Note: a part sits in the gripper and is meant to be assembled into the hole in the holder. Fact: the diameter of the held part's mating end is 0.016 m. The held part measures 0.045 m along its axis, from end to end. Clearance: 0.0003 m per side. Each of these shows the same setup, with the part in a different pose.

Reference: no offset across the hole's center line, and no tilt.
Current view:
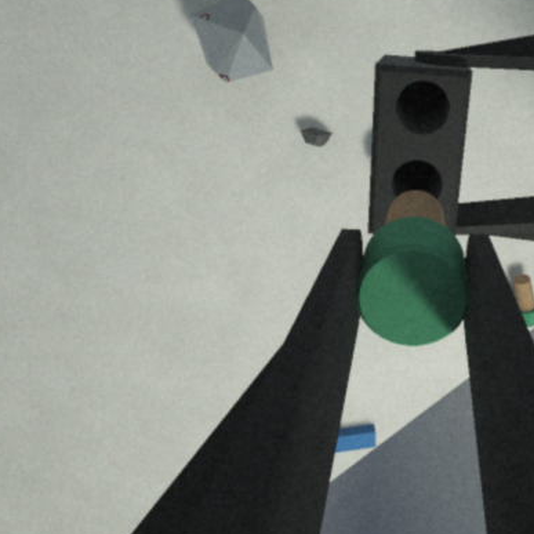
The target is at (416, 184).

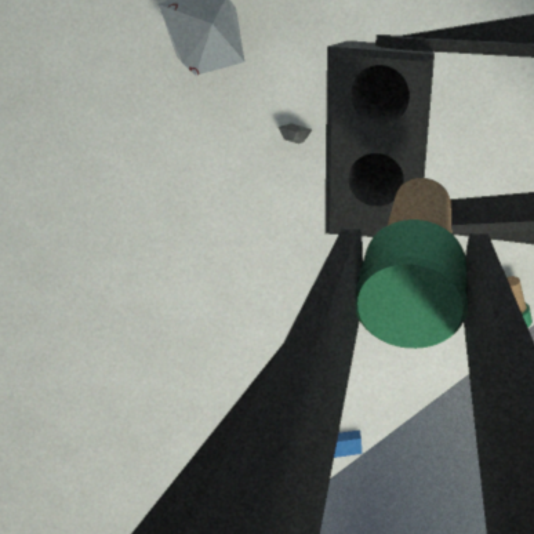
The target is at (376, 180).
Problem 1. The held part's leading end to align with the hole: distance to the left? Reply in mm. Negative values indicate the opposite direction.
14
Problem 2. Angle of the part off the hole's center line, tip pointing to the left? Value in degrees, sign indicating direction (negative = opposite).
-2
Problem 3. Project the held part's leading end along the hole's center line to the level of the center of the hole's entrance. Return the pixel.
(422, 185)

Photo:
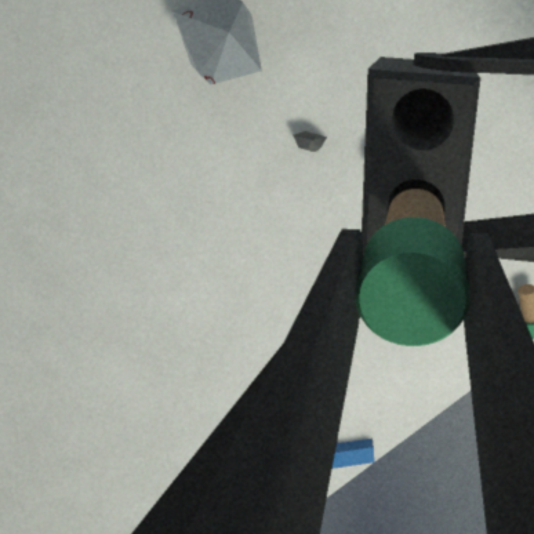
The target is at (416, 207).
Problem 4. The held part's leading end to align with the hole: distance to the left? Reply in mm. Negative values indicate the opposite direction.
0
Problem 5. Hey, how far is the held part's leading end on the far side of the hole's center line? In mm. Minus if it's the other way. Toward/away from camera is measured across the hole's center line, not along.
0
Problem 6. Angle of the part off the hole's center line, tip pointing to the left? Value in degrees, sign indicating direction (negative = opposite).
0
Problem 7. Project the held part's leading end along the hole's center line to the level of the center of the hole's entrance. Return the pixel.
(416, 207)

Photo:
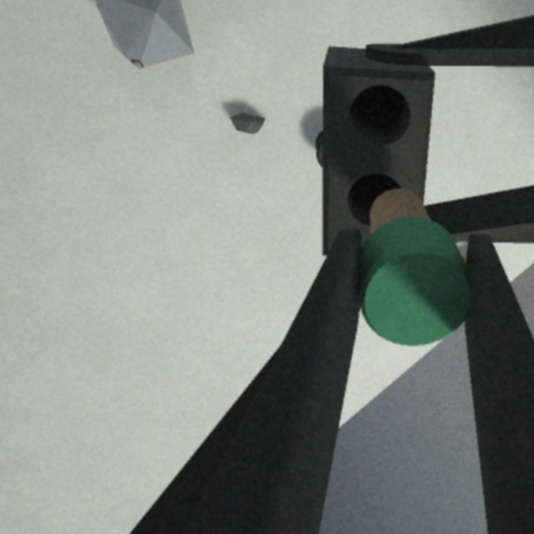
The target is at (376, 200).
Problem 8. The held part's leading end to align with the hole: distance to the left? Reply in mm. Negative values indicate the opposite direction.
5
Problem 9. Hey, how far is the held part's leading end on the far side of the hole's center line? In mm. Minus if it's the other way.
1
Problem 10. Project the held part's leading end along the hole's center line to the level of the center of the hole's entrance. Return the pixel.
(394, 200)

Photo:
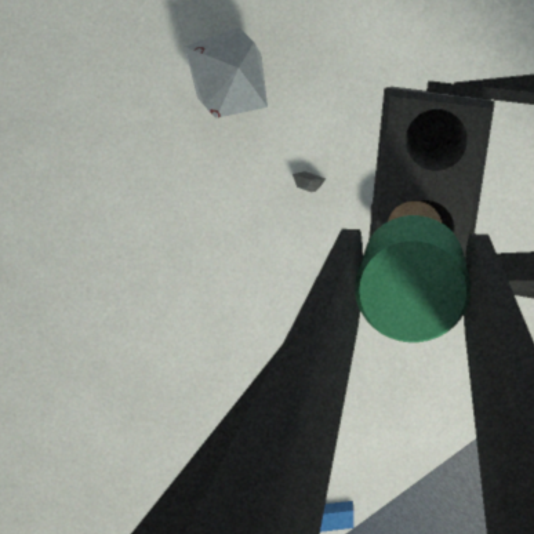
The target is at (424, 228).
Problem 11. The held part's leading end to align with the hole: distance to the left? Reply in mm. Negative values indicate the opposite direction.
-3
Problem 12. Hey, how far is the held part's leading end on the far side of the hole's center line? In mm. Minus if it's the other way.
-1
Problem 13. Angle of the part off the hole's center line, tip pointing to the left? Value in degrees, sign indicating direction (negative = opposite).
0
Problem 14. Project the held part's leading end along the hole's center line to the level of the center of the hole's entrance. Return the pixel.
(414, 225)
